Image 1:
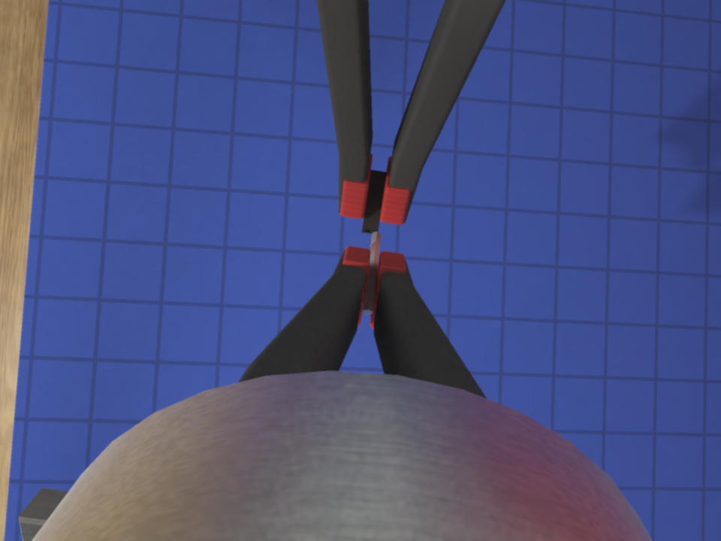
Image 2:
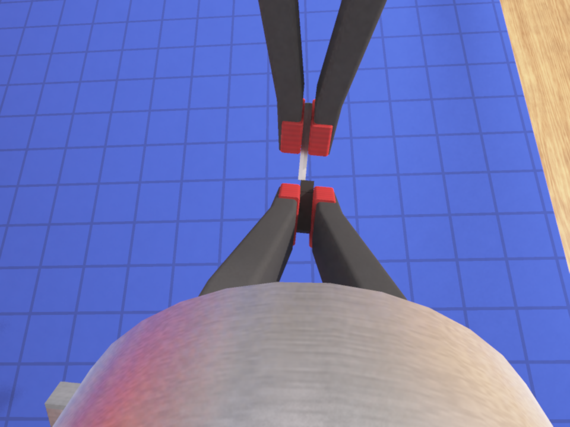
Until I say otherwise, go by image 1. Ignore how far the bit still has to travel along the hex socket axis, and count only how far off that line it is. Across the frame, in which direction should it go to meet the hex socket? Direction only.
left
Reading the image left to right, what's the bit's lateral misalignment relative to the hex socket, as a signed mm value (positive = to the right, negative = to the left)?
+3 mm
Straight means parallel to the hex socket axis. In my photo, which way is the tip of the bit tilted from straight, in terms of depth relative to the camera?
Away from the camera
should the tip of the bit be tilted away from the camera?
no
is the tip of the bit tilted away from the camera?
yes
